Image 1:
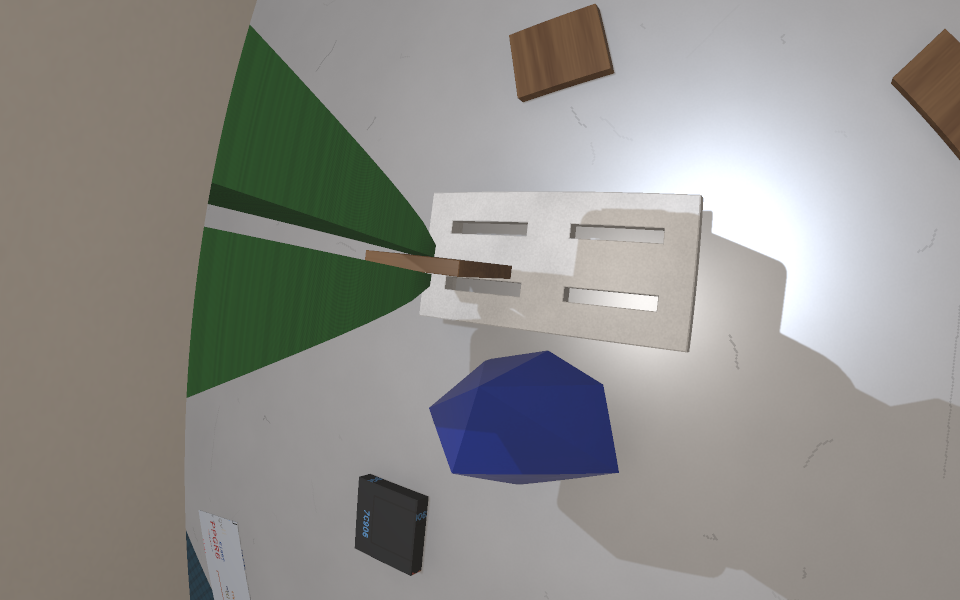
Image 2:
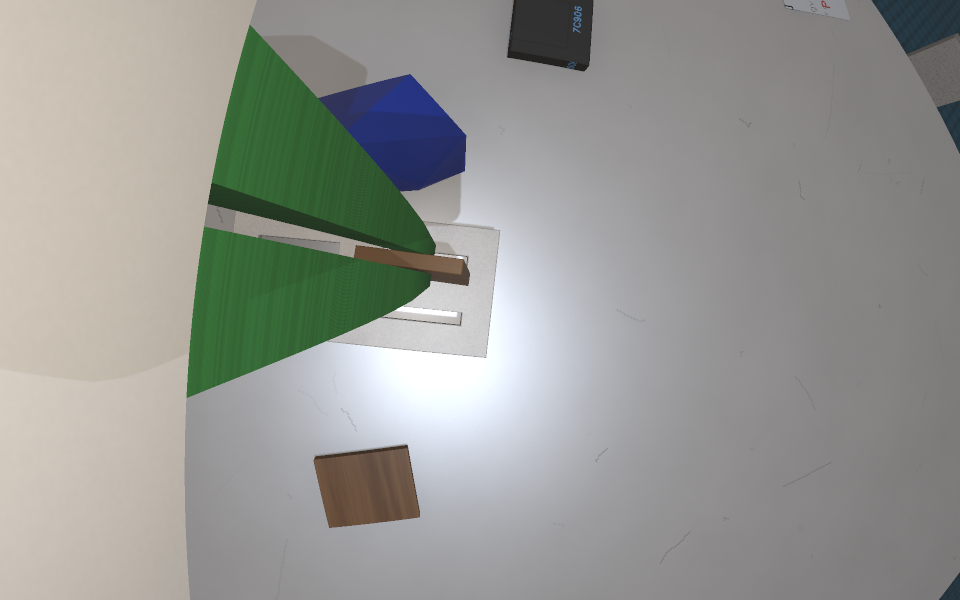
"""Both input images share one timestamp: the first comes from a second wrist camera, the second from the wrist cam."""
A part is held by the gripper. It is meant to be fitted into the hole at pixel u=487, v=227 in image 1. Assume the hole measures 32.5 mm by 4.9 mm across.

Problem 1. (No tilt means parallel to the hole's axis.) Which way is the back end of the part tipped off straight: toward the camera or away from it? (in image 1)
The back end is tipped toward the camera.

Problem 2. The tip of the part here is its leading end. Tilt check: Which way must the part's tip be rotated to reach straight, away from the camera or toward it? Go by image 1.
The tip must be rotated 9° toward the camera.

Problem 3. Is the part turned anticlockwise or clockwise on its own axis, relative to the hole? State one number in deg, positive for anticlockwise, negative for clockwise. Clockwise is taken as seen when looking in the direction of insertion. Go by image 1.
-2

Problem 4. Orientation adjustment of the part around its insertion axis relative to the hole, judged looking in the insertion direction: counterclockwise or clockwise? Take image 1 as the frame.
counterclockwise

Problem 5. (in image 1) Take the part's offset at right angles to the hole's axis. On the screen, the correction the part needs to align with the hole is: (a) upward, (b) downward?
(a) upward

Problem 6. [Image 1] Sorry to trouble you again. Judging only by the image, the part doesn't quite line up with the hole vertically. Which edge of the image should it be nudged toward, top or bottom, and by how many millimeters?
Top, 15.4 mm

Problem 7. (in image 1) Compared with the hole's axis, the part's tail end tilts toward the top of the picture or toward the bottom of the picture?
down
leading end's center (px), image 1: (469, 267)
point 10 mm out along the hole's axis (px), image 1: (472, 222)
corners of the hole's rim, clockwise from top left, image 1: (452, 220), (527, 222), (526, 236), (451, 233)
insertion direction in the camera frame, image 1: [0.52, 0.06, 0.85]
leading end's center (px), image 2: (425, 273)
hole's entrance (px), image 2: (418, 314)
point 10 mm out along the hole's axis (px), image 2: (418, 316)
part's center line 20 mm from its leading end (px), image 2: (417, 267)
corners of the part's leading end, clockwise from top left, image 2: (383, 261), (470, 273), (468, 286), (381, 274)
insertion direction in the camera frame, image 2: [-0.12, -0.04, 0.99]
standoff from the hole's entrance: 7.7 mm
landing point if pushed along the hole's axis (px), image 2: (425, 274)
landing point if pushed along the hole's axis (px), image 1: (480, 269)
